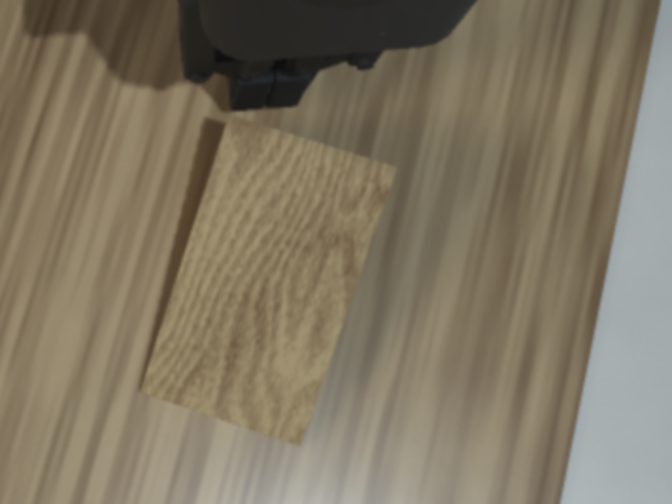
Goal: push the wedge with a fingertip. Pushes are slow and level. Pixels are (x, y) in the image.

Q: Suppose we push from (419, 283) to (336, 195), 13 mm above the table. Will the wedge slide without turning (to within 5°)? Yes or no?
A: No
